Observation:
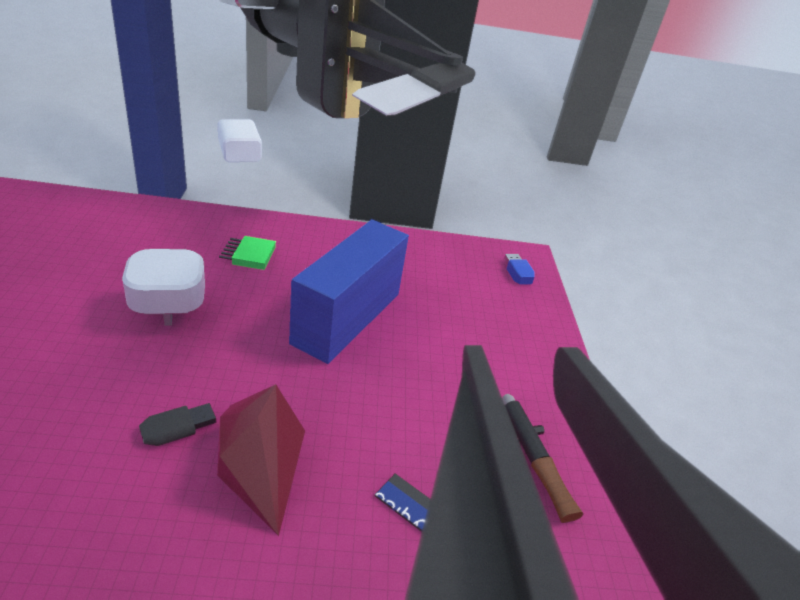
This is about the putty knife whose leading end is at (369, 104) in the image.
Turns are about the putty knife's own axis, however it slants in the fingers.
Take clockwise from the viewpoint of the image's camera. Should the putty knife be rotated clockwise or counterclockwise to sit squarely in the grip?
Counterclockwise
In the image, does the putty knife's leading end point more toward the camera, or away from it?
Toward
